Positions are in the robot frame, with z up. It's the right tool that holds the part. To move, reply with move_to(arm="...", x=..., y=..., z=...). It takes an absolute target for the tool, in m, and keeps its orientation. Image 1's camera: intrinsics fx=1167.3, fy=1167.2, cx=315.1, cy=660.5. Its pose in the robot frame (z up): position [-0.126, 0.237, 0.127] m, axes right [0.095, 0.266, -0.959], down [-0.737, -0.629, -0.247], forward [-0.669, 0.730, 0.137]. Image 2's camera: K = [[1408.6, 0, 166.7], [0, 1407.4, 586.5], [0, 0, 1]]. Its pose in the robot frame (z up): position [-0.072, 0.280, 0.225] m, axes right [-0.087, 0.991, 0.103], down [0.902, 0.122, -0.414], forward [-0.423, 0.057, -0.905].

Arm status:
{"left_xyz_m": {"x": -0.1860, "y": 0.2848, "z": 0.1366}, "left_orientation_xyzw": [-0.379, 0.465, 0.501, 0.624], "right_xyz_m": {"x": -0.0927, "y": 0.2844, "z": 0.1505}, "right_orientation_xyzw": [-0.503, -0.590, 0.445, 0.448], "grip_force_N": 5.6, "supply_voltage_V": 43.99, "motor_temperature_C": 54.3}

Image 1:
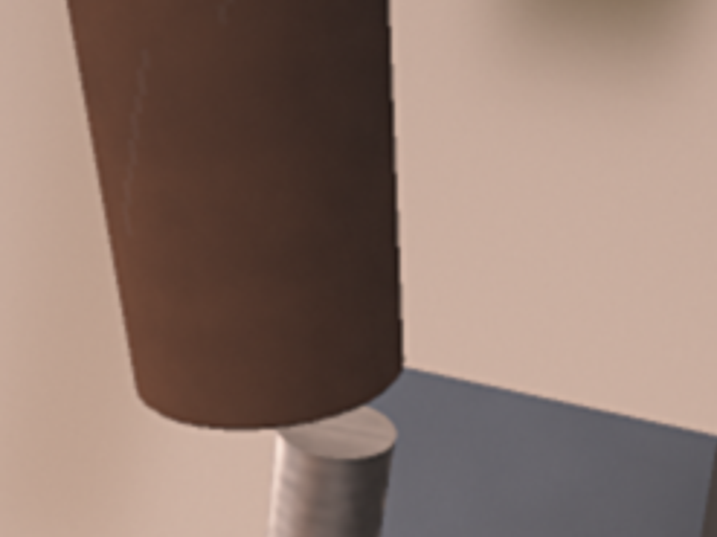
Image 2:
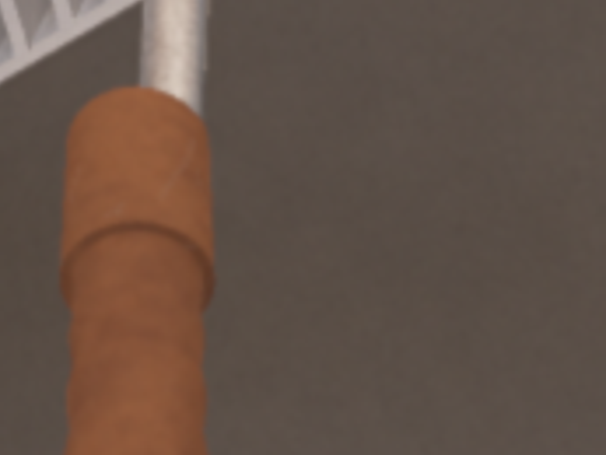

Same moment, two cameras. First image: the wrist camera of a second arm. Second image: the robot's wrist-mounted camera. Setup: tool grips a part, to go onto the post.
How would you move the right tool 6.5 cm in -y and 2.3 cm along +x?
move_to(arm="right", x=-0.0697, y=0.2194, z=0.1505)
